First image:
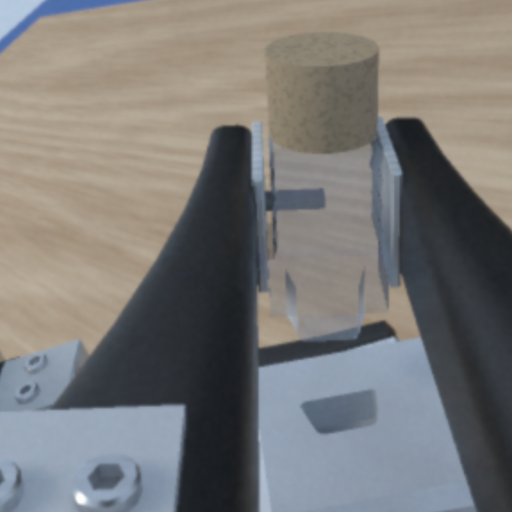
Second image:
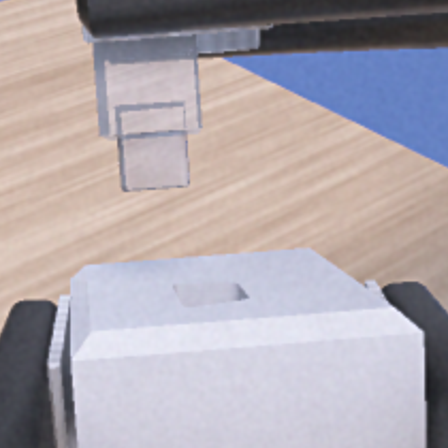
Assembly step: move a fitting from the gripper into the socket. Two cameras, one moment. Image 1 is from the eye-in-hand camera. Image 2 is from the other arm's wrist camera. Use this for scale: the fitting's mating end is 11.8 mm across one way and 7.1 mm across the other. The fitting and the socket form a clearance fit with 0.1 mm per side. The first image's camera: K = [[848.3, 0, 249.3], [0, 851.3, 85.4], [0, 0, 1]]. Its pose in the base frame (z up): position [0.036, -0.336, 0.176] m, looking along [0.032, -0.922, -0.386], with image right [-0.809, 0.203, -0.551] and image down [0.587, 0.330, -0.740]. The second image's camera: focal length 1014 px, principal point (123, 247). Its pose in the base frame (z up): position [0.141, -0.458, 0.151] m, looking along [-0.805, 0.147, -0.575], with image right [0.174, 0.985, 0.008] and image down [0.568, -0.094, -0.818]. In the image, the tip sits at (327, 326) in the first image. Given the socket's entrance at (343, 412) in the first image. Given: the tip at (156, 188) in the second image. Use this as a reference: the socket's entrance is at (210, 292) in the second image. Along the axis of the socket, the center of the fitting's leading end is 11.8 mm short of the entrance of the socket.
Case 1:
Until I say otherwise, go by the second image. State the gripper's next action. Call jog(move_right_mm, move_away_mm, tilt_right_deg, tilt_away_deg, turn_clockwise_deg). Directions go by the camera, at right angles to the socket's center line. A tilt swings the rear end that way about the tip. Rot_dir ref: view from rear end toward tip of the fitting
jog(5.1, 0.6, 1, -5, -6)
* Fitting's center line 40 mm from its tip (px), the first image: (322, 73)
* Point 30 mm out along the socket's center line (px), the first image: (320, 239)
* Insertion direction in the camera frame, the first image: [0.14, 0.92, 0.36]
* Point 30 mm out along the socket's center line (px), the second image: (194, 9)
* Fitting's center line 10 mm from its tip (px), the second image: (149, 93)
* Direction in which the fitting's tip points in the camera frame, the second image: [0.08, 0.99, 0.07]
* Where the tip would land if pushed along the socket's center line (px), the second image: (163, 296)
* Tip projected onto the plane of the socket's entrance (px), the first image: (335, 388)

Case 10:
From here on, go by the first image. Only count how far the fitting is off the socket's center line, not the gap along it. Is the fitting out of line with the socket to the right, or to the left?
left

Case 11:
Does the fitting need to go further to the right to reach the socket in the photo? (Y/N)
Y

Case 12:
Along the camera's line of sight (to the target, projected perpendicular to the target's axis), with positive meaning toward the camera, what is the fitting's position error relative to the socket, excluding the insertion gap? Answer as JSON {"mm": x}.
{"mm": -5}

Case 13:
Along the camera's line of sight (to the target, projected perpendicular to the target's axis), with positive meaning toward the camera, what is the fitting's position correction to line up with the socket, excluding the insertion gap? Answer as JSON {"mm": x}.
{"mm": 5}
